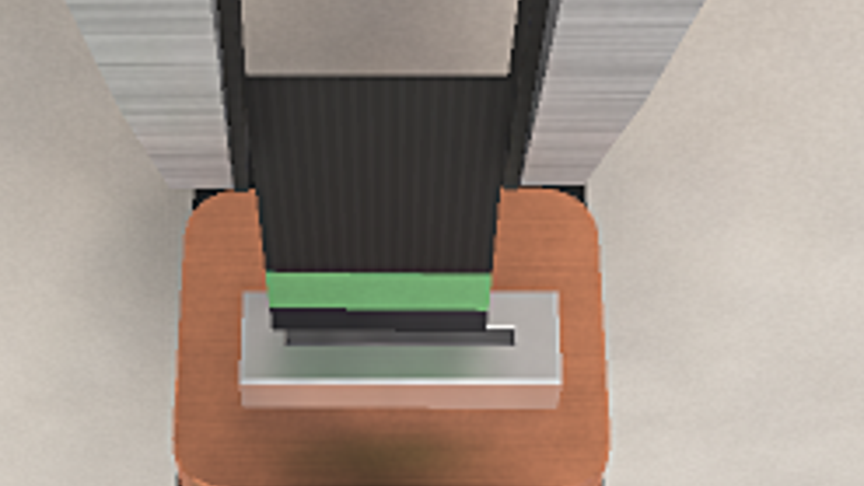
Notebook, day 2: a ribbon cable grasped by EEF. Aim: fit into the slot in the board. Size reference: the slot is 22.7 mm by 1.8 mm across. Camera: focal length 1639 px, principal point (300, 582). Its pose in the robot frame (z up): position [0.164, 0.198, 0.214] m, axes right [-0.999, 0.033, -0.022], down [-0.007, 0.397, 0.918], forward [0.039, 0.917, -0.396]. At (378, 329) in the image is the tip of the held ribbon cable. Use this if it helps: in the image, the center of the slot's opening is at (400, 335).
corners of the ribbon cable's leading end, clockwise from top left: (276, 325), (481, 328), (481, 332), (276, 329)
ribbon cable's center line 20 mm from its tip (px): (377, 207)
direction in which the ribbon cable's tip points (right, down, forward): [0.05, 0.40, 0.92]
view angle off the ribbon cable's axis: 32.2°

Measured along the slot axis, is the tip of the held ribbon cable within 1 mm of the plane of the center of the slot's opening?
yes
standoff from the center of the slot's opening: 0.3 mm
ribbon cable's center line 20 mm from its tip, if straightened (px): (381, 207)
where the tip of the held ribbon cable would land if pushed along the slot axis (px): (378, 330)

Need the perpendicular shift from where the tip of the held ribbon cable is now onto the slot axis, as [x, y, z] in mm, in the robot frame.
[-2.1, 0.0, 0.5]

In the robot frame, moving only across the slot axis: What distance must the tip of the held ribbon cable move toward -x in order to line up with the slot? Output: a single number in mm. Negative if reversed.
2.1

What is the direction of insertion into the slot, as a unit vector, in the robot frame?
[0.00, 1.00, 0.00]

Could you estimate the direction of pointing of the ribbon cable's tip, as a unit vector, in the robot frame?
[-0.02, 1.00, 0.00]

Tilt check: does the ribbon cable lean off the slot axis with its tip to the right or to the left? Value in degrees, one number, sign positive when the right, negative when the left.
0.9

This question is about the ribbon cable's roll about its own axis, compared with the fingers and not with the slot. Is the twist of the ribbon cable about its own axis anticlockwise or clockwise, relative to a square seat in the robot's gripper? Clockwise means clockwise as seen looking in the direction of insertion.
clockwise

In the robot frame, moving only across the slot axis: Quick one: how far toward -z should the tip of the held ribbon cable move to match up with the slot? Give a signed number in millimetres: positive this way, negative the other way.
-0.5
